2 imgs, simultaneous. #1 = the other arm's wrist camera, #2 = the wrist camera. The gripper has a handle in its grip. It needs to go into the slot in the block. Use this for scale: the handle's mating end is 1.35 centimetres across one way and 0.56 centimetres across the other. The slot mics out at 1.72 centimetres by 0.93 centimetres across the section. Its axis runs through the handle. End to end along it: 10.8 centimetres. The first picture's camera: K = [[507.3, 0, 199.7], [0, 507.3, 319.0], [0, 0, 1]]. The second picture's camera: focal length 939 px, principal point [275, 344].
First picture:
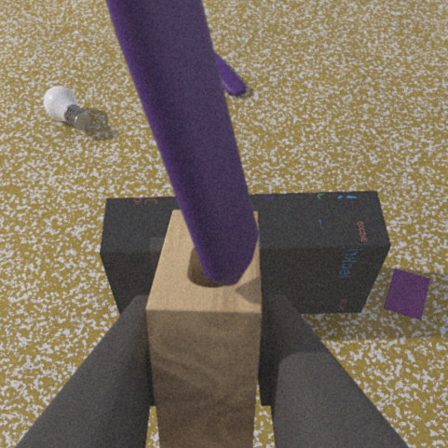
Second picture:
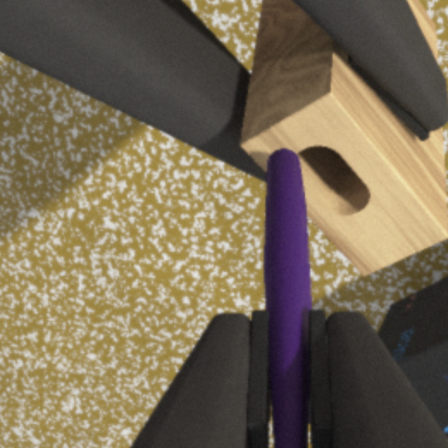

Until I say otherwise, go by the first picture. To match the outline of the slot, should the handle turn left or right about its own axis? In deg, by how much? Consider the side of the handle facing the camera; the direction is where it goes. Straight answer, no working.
Right, 28°

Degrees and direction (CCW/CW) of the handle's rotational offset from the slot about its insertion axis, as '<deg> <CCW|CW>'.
28 CW

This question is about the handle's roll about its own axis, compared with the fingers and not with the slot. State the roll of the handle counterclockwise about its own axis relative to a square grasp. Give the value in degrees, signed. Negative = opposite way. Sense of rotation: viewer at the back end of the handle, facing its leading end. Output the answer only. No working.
+8

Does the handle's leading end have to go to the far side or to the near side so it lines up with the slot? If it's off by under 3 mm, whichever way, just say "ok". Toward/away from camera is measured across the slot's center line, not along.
Far side

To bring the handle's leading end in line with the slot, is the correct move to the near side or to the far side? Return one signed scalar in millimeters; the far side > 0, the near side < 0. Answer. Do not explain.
+7.2

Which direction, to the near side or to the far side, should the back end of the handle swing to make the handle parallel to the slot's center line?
Far side

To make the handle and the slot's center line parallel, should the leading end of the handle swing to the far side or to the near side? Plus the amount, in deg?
Near side, 12°
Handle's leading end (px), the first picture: [237, 269]
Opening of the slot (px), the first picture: [213, 262]
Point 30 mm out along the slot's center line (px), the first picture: [213, 90]
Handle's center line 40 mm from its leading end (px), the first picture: [161, 20]
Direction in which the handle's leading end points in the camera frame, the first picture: [0.27, 0.65, 0.71]
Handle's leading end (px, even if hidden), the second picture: [286, 177]
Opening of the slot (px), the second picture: [331, 181]
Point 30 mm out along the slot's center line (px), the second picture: [324, 307]
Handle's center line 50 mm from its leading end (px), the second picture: [288, 327]
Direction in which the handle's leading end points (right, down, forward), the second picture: [0.01, -0.53, 0.85]
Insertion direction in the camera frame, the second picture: [0.07, -0.77, 0.64]
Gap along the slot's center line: 2.8 mm
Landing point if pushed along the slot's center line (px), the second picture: [287, 166]
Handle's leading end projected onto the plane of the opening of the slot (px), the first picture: [236, 283]

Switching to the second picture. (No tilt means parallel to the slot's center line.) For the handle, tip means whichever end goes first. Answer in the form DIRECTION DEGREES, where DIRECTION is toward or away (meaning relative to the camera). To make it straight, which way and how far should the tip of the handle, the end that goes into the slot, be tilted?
toward 18

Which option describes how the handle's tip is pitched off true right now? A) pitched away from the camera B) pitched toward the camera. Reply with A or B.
A

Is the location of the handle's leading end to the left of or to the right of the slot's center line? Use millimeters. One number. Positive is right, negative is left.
-7.8

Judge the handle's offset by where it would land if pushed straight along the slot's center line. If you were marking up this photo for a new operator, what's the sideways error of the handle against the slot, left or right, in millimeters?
Left, 7.8 mm
